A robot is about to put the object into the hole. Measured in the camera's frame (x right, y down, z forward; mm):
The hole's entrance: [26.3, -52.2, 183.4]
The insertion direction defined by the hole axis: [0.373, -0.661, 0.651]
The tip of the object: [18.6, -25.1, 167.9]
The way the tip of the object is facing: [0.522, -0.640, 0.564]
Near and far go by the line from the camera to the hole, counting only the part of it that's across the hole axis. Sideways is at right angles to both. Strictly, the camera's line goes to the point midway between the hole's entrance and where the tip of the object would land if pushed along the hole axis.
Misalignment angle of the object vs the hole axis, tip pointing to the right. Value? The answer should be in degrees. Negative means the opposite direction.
+8
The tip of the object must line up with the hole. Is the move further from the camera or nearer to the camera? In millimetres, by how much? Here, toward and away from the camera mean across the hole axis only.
6 mm nearer
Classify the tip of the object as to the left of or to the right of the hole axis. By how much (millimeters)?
7 mm right
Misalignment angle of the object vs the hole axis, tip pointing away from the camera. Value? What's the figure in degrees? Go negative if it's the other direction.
-6
